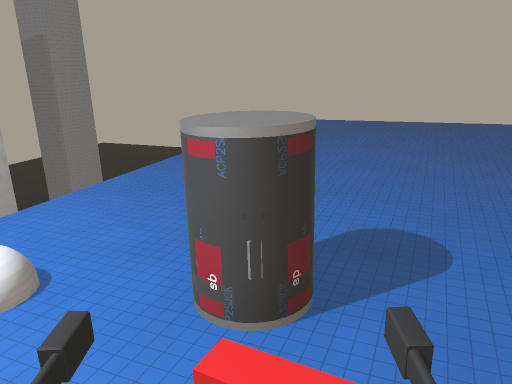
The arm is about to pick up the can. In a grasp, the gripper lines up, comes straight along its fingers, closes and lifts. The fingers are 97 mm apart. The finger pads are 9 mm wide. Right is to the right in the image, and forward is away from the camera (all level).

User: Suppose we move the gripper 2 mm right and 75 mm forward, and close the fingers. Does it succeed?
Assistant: No.

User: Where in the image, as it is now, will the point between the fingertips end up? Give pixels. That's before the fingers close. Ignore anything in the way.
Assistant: (247, 235)

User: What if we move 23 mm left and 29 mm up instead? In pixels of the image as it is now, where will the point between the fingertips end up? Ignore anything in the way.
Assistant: (161, 246)

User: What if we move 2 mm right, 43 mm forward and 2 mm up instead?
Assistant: (246, 259)

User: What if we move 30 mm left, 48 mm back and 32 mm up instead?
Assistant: (66, 335)

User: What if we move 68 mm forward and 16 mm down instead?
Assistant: (244, 269)

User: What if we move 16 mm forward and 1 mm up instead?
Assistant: (239, 295)

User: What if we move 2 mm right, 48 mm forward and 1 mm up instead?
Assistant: (246, 257)
